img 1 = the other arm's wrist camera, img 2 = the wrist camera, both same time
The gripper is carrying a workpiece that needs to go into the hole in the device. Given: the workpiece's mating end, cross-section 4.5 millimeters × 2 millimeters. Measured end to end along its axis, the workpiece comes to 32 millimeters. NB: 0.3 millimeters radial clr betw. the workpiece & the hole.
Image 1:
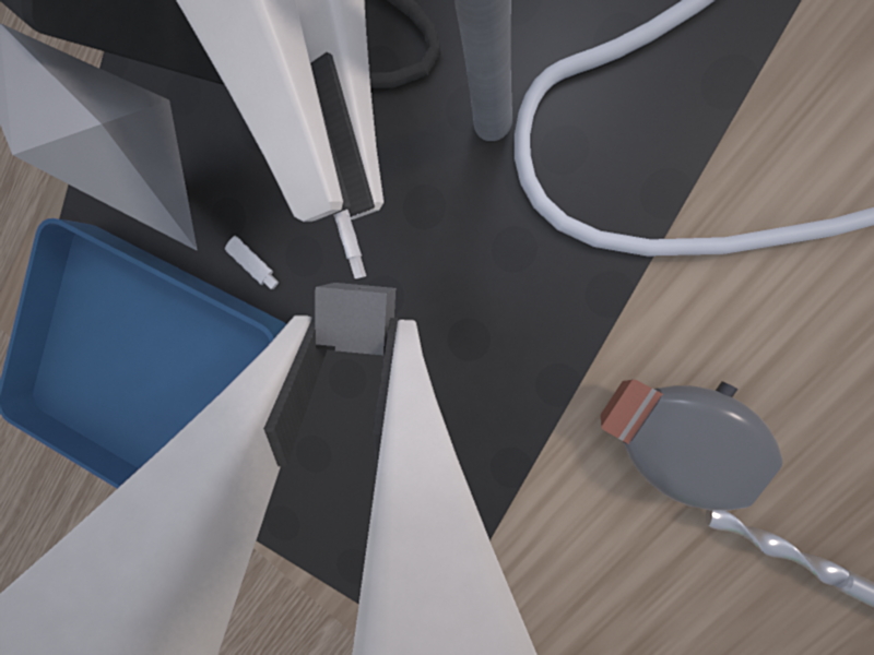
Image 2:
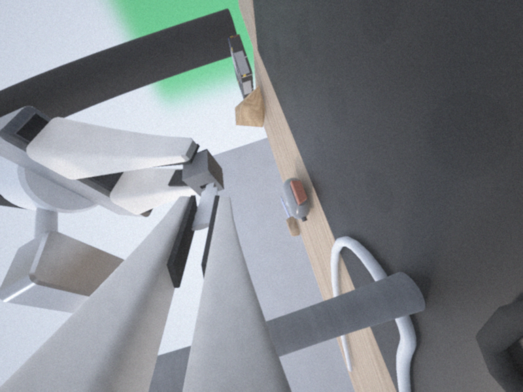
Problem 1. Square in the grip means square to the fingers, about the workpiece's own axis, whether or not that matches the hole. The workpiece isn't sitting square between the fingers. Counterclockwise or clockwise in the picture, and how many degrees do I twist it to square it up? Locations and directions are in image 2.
Clockwise, 23.6°

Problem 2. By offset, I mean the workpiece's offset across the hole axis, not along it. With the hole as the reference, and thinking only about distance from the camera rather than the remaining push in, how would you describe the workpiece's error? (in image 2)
Closer to the camera than the target

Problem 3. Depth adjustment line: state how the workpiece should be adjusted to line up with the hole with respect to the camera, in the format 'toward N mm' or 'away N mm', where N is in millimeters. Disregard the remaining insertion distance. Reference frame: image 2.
away 4.0 mm

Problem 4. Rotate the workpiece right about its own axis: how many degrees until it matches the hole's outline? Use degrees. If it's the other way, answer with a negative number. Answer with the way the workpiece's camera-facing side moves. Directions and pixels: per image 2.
-0.3

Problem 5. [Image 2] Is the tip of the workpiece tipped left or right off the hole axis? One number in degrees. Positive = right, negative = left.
9.3

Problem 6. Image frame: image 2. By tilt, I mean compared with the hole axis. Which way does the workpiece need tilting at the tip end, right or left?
Left

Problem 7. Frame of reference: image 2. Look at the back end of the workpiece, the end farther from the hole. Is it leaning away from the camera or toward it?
Toward it

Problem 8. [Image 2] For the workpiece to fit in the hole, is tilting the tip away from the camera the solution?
No
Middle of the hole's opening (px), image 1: (363, 288)
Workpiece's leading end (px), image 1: (360, 277)
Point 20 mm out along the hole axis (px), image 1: (366, 209)
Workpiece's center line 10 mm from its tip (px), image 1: (349, 241)
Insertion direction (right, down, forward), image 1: [-0.09, 0.97, 0.23]
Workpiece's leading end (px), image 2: (211, 184)
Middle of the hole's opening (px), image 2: (205, 186)
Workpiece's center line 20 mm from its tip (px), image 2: (205, 208)
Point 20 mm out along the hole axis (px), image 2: (206, 217)
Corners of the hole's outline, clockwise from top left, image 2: (199, 186), (207, 183), (210, 186), (202, 189)
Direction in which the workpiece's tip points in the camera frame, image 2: [-0.06, -0.61, 0.79]
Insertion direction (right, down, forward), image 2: [-0.18, -0.81, 0.55]
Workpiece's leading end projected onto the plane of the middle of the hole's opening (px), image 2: (211, 181)
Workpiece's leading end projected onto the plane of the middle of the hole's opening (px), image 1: (360, 285)

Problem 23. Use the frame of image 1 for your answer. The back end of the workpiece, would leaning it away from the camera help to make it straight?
No

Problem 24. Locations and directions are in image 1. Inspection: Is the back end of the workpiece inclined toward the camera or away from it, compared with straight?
The back end is inclined 4.6° away from the camera.
